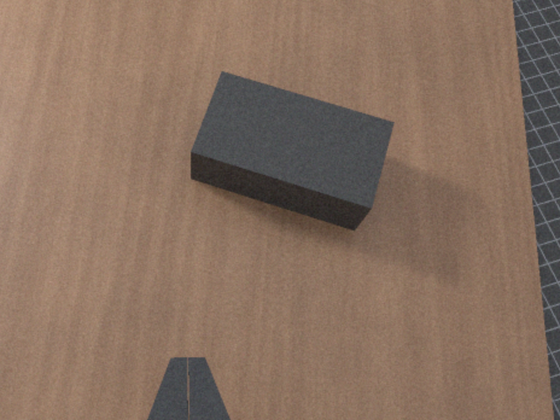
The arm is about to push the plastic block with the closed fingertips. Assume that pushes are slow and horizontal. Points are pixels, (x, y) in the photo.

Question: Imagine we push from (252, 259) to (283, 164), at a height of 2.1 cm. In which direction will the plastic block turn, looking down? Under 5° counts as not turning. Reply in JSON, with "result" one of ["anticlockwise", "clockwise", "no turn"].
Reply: {"result": "no turn"}
